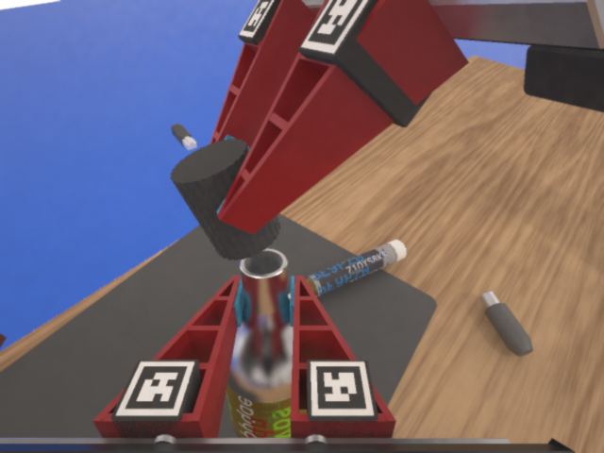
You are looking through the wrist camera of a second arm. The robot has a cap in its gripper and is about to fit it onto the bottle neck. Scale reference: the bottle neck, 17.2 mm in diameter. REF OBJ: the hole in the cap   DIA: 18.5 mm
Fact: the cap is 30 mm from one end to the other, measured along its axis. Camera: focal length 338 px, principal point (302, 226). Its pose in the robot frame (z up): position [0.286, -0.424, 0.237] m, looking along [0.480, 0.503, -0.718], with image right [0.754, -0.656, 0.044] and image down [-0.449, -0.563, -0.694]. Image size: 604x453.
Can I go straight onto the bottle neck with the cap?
Not yet. Swing the cap's back end 18° right and 4° away from the camera, pivoting on its leading end. Shift the cap 4.5 mm right. Then push it straight on.
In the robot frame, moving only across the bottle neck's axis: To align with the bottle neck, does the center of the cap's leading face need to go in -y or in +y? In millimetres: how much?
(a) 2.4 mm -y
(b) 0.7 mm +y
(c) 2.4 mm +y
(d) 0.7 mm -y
a
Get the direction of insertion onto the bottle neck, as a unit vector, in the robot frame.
[-0.13, -0.21, -0.97]
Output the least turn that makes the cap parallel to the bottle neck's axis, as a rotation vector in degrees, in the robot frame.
[6, 17, -4]
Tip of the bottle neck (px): (263, 261)
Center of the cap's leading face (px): (248, 235)
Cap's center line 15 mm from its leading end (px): (229, 200)
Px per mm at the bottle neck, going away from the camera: 1.7
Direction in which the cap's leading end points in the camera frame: [0.29, 0.75, 0.60]
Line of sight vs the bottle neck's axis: 52°
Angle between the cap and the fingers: 56°
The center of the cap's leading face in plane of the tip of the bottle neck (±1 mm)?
No
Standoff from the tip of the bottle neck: 12.0 mm
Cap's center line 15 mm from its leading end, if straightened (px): (244, 195)
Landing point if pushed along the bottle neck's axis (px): (251, 263)
